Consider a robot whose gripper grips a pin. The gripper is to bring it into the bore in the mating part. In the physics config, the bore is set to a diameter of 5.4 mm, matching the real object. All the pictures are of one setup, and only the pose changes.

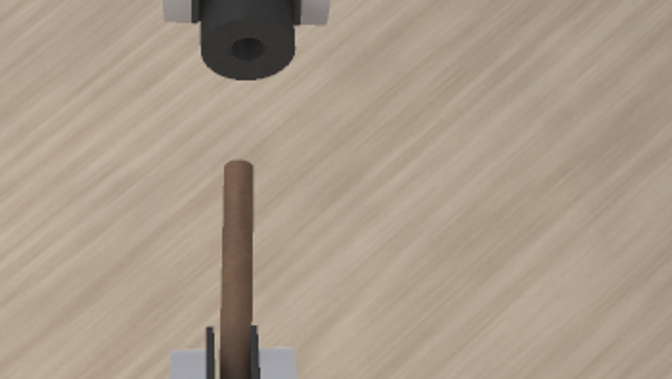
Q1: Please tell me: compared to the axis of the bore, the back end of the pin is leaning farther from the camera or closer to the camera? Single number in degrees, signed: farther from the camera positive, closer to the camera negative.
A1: 0
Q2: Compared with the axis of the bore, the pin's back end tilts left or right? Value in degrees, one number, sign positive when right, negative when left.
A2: -2
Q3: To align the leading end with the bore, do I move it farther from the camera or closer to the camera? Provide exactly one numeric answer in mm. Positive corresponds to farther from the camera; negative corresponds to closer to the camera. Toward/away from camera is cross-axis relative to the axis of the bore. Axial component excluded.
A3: +2
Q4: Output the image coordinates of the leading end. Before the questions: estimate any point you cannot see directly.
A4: (238,167)
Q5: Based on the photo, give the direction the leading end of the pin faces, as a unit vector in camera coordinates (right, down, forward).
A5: [0.02, -0.93, 0.35]

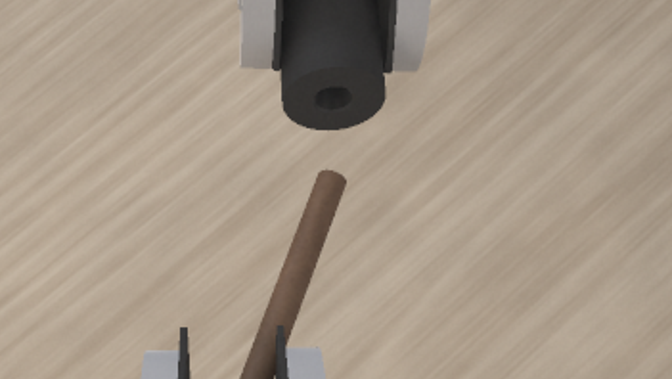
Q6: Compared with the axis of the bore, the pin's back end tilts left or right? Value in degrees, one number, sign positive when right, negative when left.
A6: -21
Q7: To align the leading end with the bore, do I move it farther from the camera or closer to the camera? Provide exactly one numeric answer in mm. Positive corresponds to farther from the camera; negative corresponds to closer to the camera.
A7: -6
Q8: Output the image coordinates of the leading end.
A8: (332,179)
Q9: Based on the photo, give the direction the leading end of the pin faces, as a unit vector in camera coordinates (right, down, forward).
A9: [0.34, -0.88, 0.34]

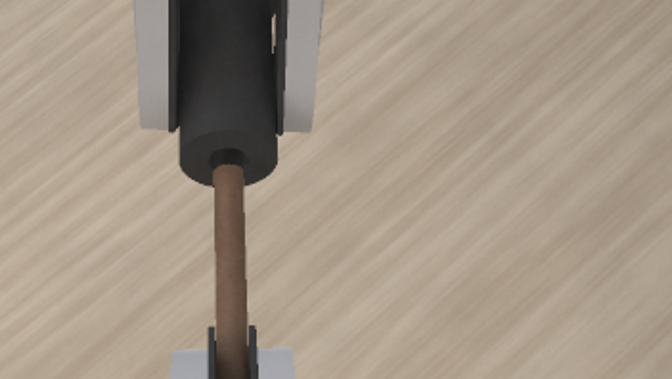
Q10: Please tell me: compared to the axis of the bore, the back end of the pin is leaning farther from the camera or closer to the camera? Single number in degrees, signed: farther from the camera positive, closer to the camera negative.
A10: 0
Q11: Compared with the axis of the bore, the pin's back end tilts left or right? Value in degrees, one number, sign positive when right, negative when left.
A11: 0
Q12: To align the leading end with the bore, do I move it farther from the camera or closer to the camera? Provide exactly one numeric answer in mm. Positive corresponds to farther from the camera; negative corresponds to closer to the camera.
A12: 0
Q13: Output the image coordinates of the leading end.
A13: (228,172)
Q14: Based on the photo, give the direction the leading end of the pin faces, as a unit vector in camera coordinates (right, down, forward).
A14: [-0.02, -0.92, 0.40]

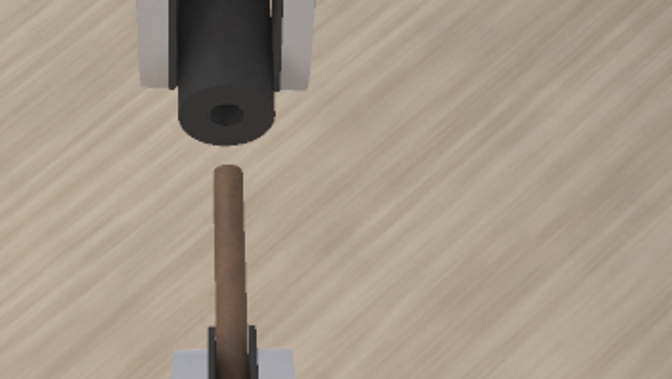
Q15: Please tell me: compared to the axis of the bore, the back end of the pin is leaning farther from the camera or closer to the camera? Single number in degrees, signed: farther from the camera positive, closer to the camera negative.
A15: 0
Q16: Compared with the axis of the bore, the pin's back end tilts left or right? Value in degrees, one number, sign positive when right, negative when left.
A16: 0
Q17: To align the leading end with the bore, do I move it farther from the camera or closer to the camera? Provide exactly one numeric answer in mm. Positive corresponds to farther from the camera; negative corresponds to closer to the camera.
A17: 0
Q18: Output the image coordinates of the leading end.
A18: (227,172)
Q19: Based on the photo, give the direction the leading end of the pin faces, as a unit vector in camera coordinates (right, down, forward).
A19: [-0.02, -0.92, 0.40]

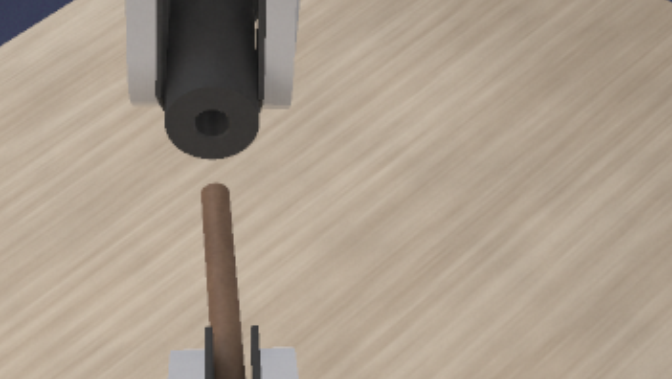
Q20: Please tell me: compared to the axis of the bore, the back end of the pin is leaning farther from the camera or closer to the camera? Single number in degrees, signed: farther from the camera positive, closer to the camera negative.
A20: +1
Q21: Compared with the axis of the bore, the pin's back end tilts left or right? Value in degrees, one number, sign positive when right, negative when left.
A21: +3
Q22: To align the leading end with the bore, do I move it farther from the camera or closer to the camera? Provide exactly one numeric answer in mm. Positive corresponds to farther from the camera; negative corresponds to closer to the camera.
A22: -4
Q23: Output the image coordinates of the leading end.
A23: (215,193)
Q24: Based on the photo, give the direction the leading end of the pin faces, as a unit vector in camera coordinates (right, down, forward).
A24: [-0.06, -0.84, 0.54]

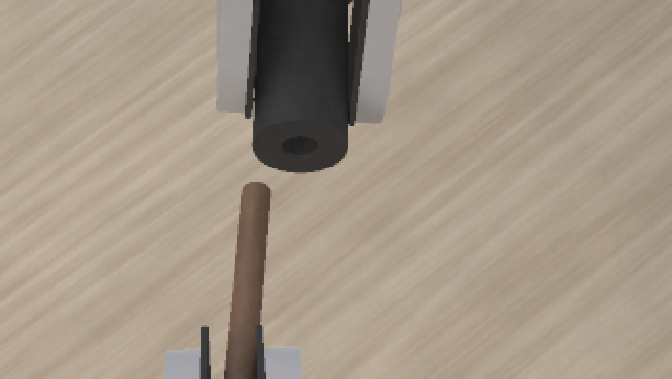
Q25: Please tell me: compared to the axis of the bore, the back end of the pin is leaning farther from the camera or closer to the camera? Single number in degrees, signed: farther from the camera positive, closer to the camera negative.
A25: -12
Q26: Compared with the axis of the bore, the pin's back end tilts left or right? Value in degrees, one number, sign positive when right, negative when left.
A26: -2
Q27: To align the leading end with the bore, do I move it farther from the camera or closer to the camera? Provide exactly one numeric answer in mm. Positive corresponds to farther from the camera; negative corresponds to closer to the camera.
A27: -1
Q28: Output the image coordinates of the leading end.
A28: (256,191)
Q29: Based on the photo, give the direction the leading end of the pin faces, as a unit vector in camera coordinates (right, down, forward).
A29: [0.08, -0.84, 0.53]

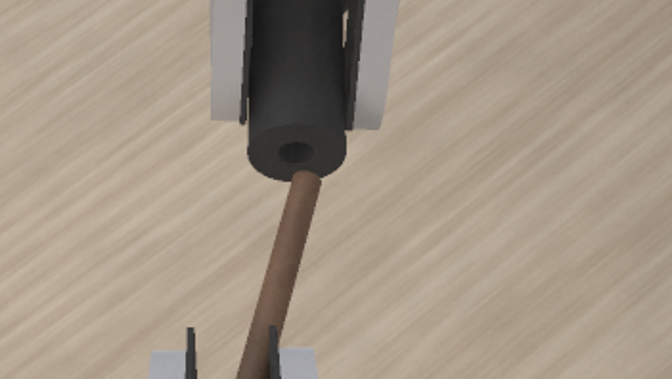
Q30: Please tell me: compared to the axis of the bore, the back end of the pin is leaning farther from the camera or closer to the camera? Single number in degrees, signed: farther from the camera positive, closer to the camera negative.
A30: -2
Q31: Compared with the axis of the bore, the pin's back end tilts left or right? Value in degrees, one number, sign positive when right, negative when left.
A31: -13
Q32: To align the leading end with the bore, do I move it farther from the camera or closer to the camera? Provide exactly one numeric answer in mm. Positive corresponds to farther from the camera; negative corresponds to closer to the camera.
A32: 0
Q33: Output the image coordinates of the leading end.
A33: (307,180)
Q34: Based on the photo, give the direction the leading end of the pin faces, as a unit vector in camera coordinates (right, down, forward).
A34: [0.25, -0.88, 0.40]

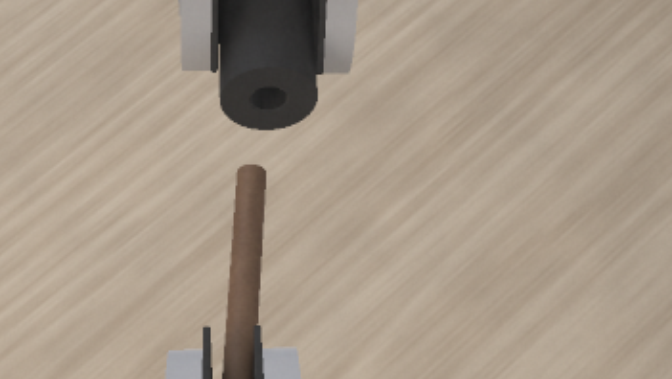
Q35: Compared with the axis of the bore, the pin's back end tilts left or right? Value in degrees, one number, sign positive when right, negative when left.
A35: -5
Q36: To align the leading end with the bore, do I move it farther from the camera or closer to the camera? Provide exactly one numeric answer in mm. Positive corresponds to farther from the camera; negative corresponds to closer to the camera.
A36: -2
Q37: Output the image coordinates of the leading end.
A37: (251,172)
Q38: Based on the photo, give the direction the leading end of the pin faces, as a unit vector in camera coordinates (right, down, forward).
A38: [0.06, -0.92, 0.40]
